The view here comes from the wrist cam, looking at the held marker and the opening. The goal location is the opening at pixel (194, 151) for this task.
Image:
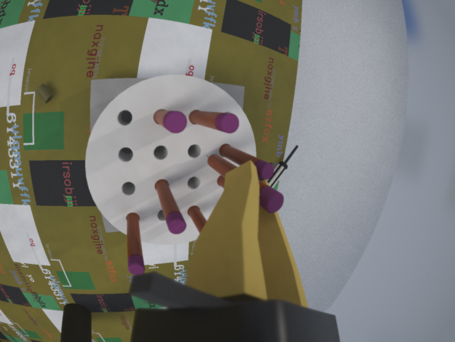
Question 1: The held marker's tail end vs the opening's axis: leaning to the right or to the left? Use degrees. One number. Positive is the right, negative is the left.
0

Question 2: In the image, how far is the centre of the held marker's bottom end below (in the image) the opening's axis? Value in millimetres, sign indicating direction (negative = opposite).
+6.7

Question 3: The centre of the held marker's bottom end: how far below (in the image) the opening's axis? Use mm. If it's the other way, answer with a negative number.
+6.7

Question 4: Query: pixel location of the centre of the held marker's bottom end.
[206, 155]

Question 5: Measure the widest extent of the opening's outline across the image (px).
14 px

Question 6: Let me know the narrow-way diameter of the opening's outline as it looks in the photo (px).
13 px

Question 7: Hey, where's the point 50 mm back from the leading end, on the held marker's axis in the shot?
[225, 168]

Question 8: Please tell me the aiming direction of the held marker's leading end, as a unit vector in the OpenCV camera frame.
[-0.43, -0.30, 0.85]

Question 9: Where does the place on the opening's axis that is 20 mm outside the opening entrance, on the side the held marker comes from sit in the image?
[200, 155]

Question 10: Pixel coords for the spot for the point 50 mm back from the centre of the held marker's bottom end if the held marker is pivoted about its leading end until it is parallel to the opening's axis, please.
[225, 168]

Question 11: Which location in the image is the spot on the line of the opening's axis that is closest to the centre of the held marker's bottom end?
[195, 151]

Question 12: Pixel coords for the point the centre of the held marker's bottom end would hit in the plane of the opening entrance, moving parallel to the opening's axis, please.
[206, 155]
